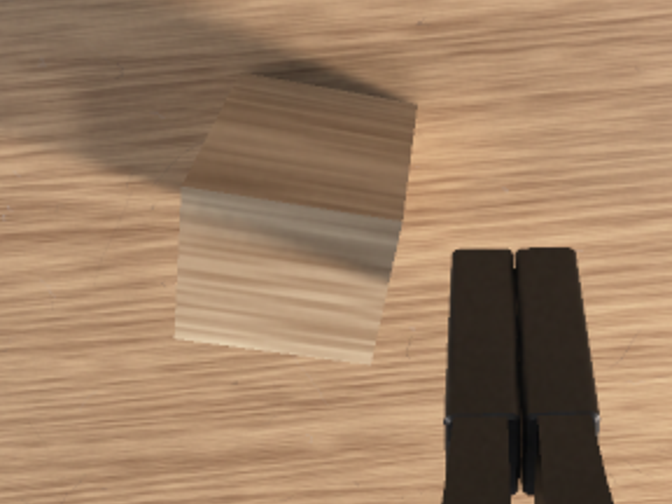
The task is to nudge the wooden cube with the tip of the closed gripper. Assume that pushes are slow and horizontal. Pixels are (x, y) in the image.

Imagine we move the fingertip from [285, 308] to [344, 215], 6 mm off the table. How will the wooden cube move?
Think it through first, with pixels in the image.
In the image, it goes mostly up.
The center of mass is at [303, 214]. Projected to the push's height, it's at [314, 176].
The push's line passes right of the center of mass.
Pushing up, right of the center of mass, turns it counterclockwise.
Answer: It slides, and turns counterclockwise by about 15° (seen from above).
